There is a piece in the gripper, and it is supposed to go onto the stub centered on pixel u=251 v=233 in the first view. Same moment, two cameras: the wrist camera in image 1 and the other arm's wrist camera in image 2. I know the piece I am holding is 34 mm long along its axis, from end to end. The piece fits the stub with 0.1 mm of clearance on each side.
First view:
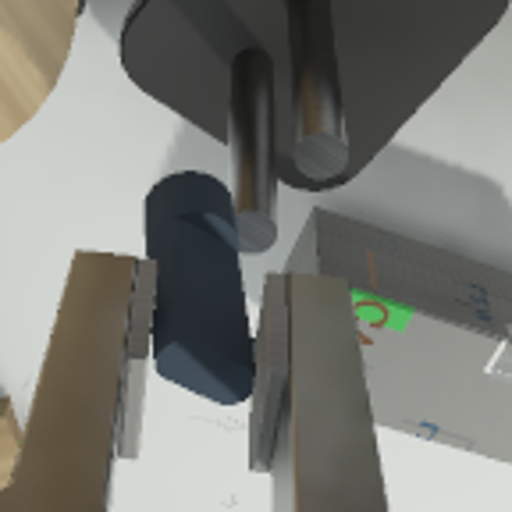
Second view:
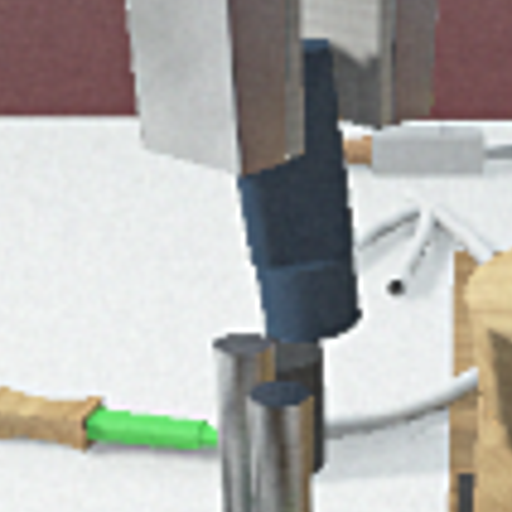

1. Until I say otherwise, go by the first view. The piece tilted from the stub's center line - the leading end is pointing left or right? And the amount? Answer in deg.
6.2° left
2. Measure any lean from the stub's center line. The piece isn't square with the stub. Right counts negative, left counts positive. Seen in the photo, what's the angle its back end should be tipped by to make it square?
6.2°
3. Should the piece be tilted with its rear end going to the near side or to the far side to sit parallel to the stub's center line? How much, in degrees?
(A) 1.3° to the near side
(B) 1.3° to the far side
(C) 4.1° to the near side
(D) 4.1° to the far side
C
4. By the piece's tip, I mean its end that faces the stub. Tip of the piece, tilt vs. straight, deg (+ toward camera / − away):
4.1°
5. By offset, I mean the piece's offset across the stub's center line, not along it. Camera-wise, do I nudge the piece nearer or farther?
farther
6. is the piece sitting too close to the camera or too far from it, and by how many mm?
too close to the camera, 4 mm
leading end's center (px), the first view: (188, 207)
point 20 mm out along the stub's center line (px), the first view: (250, 318)
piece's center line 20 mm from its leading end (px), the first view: (198, 300)
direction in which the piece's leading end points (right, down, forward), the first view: [-0.11, -0.61, 0.79]
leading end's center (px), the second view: (313, 322)
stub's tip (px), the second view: (242, 343)
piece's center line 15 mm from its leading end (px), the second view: (296, 209)
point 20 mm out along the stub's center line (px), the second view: (235, 184)
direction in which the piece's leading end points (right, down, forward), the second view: [0.11, 0.80, 0.59]
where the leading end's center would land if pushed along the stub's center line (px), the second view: (313, 329)
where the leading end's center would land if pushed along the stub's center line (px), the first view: (188, 203)
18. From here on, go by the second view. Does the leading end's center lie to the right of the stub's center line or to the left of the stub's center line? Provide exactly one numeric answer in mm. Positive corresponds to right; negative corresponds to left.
9
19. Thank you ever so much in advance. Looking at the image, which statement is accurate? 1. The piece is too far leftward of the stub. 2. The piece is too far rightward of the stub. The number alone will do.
2
